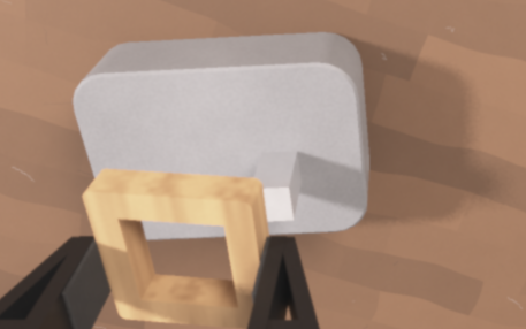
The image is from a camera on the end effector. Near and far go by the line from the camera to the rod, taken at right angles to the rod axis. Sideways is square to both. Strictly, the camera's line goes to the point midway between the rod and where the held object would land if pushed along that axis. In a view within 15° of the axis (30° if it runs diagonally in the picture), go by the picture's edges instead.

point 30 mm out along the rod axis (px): (253, 277)
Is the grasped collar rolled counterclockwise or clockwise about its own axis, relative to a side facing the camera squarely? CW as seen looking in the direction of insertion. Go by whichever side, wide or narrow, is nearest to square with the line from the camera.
counterclockwise
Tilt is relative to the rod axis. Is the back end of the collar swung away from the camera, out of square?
Yes
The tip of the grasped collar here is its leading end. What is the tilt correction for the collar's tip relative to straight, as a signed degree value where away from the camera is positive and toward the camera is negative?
+6°
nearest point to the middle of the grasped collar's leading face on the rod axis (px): (241, 324)
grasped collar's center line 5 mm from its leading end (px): (184, 256)
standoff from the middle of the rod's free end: 45.2 mm
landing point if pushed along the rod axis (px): (237, 130)
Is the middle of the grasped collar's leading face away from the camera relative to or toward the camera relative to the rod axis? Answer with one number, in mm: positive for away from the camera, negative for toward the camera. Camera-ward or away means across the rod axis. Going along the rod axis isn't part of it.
-16.0
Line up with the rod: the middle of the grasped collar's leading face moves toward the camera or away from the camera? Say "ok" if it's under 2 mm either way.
away
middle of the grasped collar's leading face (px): (194, 239)
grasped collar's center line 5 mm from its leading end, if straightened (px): (187, 255)
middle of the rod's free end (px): (272, 204)
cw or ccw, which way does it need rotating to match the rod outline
ccw
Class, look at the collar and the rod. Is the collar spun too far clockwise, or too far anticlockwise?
clockwise
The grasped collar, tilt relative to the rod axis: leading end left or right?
right
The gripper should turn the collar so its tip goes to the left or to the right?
So the tip goes to the left.
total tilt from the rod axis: 8°
